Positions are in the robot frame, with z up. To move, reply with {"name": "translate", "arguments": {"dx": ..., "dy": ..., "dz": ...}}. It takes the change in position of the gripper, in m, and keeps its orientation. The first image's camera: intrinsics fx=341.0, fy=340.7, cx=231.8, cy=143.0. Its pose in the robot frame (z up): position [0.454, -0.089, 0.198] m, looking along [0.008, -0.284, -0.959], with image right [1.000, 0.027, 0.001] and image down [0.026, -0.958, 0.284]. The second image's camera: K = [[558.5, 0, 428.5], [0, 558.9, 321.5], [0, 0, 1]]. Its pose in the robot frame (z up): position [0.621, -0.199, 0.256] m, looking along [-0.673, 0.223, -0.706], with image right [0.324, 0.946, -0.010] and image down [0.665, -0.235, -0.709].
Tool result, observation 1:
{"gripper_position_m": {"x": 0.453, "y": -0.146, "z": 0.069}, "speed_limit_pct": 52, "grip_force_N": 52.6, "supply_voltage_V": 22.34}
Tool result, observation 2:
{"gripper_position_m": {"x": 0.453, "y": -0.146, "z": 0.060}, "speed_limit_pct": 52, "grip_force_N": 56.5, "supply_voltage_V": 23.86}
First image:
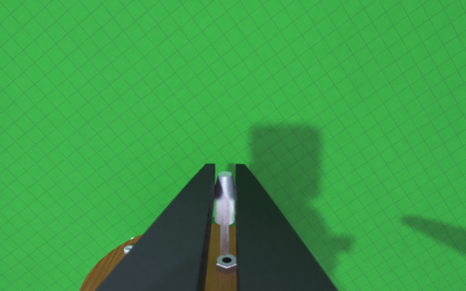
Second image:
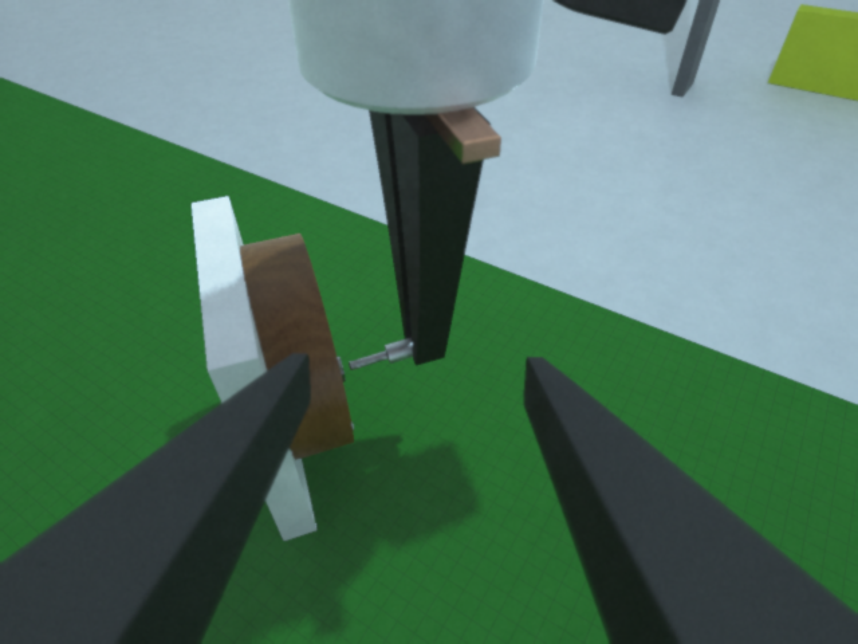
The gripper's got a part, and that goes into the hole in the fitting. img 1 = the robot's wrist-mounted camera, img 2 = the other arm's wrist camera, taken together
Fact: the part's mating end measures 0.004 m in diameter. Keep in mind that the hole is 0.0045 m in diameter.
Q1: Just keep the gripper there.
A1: {"name": "translate", "arguments": {"dx": 0.000, "dy": 0.000, "dz": 0.000}}
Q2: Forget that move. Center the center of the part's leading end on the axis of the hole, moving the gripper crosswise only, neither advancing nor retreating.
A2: {"name": "translate", "arguments": {"dx": 0.001, "dy": 0.000, "dz": 0.000}}
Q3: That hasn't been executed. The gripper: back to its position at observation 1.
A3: {"name": "translate", "arguments": {"dx": 0.000, "dy": 0.000, "dz": 0.009}}
